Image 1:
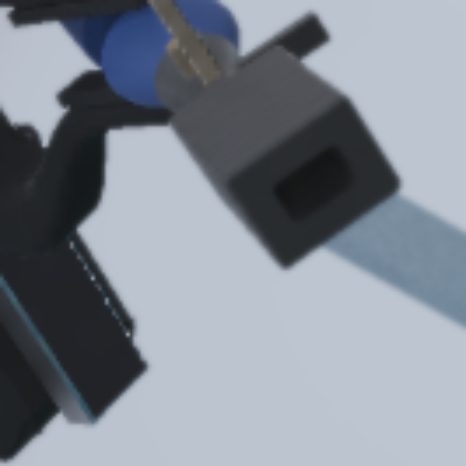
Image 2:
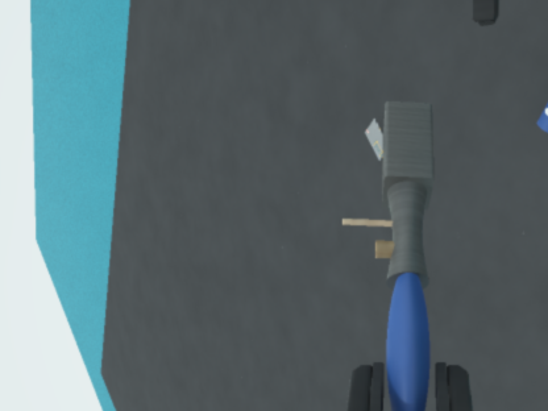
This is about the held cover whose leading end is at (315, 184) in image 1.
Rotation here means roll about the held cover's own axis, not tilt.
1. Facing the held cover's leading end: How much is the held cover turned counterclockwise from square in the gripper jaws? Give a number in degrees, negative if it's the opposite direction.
+5
